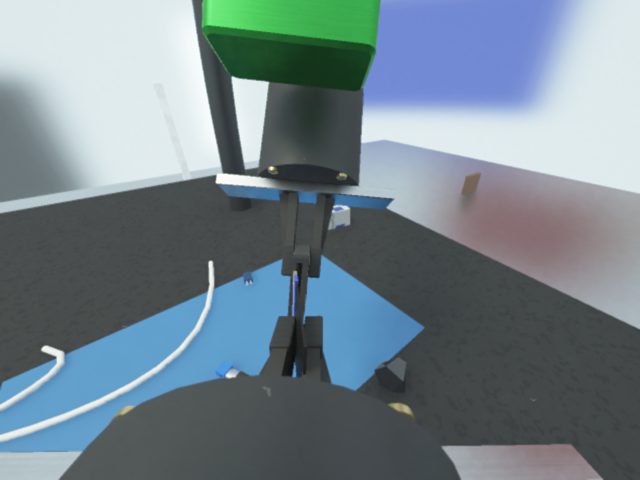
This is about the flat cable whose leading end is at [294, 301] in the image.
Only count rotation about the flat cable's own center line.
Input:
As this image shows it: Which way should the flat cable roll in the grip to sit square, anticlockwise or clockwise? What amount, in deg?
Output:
anticlockwise, 2.7 deg
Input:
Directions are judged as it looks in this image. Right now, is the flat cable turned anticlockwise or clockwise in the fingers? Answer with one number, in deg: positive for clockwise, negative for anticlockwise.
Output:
+2.7
